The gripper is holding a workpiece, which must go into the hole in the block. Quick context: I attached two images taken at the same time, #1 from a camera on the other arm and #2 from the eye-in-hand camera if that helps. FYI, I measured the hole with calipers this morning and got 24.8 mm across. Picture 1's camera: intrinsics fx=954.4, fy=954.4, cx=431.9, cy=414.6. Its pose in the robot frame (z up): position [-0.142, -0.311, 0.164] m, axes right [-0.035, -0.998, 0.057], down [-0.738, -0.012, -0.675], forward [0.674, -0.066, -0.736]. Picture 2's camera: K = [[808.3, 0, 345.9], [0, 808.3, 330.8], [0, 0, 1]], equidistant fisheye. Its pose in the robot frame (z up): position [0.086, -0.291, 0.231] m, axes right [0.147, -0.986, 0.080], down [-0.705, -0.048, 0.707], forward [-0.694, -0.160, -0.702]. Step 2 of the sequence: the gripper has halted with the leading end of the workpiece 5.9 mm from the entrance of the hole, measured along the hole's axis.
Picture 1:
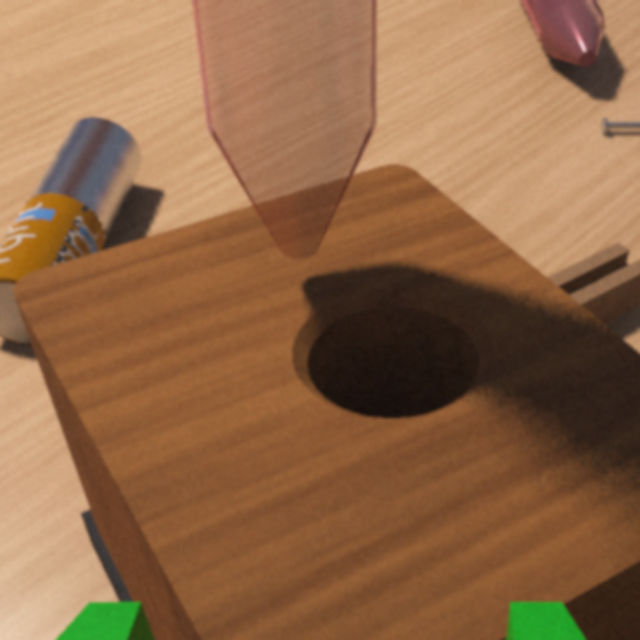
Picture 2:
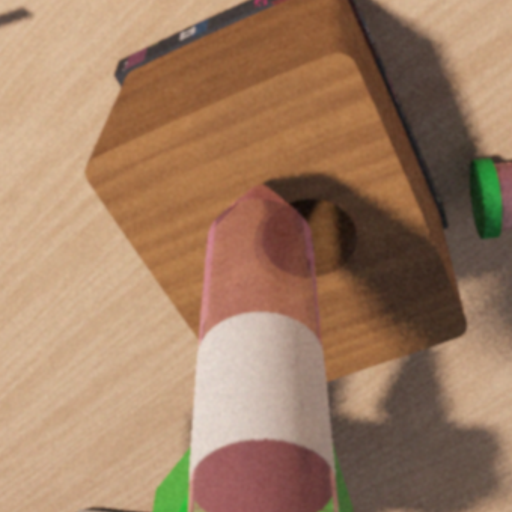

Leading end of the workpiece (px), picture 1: (299, 248)
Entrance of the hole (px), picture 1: (393, 348)
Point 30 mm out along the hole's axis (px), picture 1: (389, 157)
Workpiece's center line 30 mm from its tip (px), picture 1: (288, 51)
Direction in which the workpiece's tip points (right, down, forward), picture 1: [-0.05, 0.73, 0.68]
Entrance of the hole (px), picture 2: (309, 243)
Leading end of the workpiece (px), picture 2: (260, 195)
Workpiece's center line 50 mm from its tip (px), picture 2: (260, 332)
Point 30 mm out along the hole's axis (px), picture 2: (311, 319)
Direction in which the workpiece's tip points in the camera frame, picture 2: [-0.09, -0.65, 0.75]
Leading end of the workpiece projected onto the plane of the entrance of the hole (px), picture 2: (260, 182)
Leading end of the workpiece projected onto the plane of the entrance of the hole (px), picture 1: (302, 279)
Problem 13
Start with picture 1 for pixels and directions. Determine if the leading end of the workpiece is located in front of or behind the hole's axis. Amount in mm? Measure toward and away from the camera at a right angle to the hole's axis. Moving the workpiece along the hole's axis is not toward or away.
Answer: Behind, 18 mm
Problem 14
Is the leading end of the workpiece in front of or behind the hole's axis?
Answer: Behind
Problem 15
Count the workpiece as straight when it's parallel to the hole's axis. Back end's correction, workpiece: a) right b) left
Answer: b
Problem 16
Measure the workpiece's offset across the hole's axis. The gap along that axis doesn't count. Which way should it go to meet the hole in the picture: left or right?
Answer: Right
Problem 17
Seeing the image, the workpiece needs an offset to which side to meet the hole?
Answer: The right
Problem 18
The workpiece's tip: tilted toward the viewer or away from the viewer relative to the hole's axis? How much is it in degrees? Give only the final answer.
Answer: 0 degrees
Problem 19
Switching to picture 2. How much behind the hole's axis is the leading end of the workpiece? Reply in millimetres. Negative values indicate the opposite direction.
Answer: -18
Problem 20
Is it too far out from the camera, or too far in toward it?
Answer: Too far in toward the camera, 18 mm.
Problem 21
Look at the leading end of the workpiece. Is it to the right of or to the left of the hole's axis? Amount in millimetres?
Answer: Left, 13 mm
